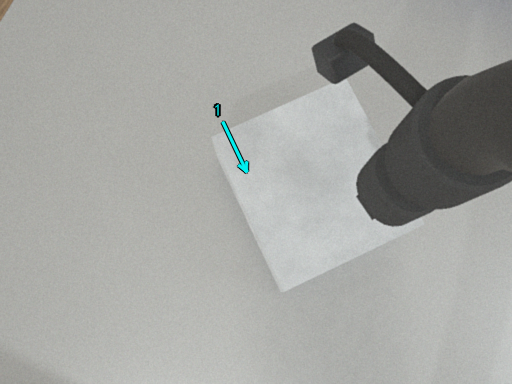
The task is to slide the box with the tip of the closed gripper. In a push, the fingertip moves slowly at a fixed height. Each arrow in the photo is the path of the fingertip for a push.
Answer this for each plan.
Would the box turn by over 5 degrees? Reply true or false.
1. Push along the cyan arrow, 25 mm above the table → true
